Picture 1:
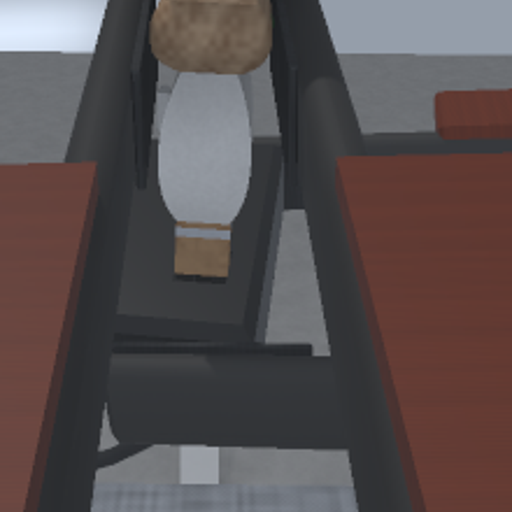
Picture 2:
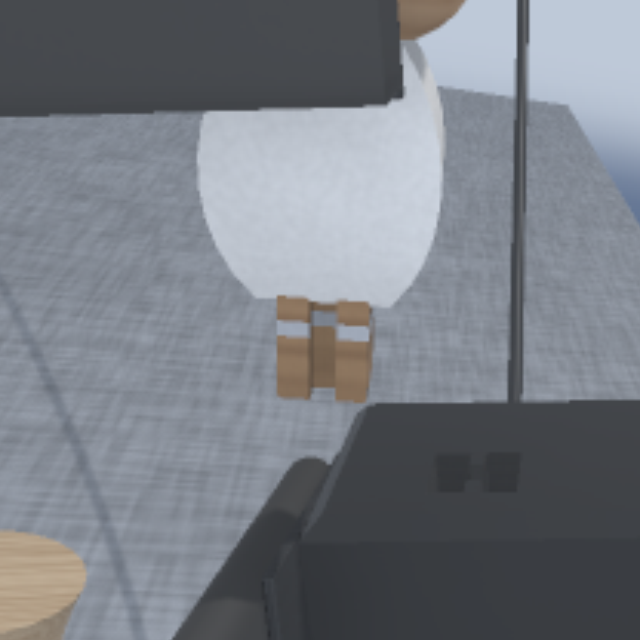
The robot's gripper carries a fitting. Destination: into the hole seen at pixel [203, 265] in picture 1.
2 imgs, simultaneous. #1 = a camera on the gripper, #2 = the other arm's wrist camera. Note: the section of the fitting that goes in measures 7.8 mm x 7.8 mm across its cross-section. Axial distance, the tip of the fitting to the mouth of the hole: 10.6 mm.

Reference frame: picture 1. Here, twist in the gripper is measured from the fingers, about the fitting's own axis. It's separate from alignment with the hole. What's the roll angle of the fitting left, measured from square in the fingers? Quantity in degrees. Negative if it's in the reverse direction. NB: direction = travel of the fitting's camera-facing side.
4
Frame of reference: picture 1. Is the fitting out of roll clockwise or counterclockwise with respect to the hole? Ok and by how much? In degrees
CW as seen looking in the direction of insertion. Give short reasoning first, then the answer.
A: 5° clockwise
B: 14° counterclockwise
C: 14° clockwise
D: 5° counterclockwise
Across its leading end, its midline runs from [176, 260] to [229, 263]
Matched to the hole, that would run from [177, 258] to [228, 264]
So it's rolled about 5° counterclockwise
Answer: D
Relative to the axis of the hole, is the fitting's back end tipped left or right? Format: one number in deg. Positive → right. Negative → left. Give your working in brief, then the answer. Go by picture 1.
Leading end at [202, 261]
30 mm back along its center line: [211, 71]
If it were straight, that would be at [197, 82]
The difference has a component of 14.5 px right
At about 7.1 px/mm, that's 14.5 / 7.1 = 2.0 mm
Its back end leans asin(2.0 / 30) = 4° that way, so its leading end points left
Answer: 4
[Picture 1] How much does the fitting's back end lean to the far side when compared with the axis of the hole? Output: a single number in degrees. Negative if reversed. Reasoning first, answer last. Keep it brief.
If it were straight, the fitting would be seen about 53° from end-on
It's seen about 60° from end-on
Its back end leans 60 - 53 = 7° to the far side, so its leading end points to the near side
Answer: 7
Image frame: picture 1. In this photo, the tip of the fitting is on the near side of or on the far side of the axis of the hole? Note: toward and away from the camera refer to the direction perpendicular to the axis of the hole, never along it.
near side
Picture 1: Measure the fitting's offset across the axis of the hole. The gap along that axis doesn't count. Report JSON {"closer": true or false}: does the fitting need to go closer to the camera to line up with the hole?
{"closer": false}
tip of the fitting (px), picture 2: [326, 382]
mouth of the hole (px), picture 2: [474, 472]
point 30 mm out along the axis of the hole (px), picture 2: [453, 164]
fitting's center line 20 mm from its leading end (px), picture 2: [329, 170]
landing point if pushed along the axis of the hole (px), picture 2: [339, 485]
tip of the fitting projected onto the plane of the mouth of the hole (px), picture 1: [204, 319]
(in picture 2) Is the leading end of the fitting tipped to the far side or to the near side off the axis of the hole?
far side
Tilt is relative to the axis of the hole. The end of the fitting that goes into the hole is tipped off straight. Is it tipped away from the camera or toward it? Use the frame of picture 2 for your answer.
away
